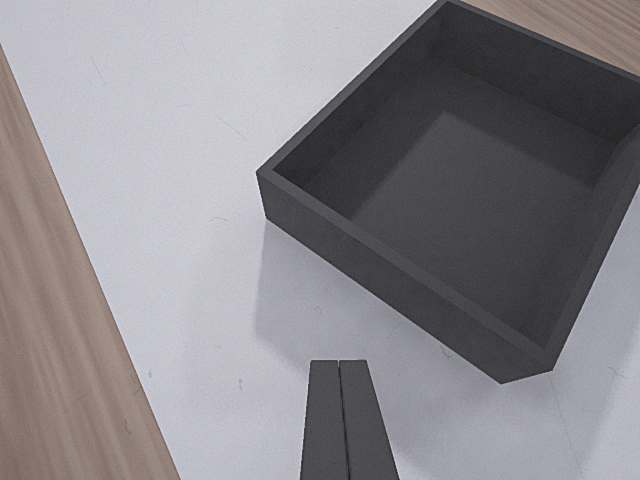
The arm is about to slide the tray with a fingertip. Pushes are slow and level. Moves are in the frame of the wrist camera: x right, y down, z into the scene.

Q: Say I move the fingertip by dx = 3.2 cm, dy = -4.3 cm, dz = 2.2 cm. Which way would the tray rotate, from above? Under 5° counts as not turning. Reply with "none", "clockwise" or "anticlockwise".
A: none

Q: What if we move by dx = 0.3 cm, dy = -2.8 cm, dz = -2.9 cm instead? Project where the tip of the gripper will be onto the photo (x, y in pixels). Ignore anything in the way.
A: (357, 296)

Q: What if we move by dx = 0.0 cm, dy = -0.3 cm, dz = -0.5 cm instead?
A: (339, 373)
